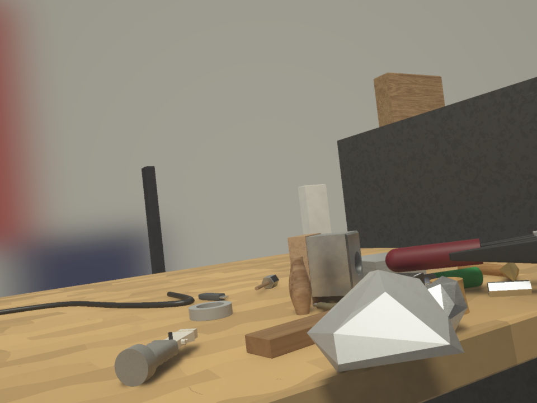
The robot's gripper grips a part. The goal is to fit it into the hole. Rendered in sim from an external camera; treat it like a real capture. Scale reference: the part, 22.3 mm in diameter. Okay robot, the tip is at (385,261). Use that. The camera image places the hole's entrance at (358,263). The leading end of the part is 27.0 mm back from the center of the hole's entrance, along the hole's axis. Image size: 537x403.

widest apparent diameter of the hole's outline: 24 px
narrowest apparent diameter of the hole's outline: 6 px
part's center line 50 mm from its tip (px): (441,255)
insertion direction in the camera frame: [-0.90, 0.12, 0.43]
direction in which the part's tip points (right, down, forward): [-0.90, 0.16, 0.40]
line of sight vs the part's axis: 79°
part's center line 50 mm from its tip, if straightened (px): (442,258)
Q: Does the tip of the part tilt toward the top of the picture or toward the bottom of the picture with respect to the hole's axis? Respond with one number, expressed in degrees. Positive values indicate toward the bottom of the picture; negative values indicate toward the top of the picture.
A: 3
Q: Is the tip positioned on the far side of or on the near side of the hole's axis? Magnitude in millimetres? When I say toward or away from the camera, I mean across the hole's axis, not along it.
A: Can't tell exactly from this view: somewhere between 11.0 mm to the near side and 4.0 mm to the far side. A closer look or another angle would help.
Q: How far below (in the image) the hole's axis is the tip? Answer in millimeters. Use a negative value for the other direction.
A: 0.3
